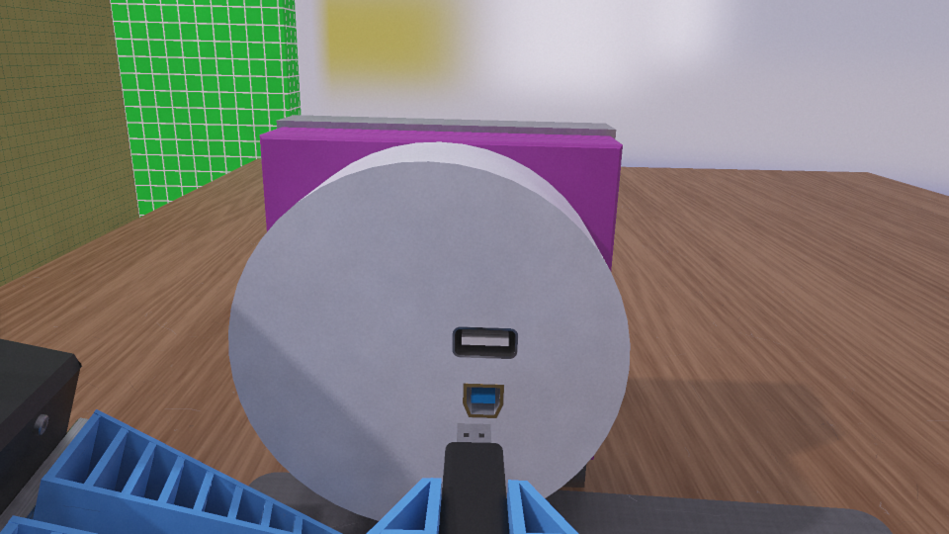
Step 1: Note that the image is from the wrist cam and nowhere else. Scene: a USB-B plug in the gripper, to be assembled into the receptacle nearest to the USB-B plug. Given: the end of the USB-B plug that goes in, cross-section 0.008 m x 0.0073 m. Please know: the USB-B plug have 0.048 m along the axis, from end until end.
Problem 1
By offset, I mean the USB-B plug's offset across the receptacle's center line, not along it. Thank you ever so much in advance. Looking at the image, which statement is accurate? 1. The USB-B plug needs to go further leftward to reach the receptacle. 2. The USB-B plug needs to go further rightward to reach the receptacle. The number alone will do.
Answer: 2
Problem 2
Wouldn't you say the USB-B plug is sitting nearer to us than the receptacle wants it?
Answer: No
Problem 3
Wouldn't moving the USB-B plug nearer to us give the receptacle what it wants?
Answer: Yes
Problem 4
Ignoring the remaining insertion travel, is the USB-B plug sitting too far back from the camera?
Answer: Yes.
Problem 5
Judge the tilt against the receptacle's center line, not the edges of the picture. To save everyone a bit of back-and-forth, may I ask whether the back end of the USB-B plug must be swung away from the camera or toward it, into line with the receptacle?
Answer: Away
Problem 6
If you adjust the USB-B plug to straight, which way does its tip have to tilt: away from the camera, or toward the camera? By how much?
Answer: Toward the camera, 3 degrees
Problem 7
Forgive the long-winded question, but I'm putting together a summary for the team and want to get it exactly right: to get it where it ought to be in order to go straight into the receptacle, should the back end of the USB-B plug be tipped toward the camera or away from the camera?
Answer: Away
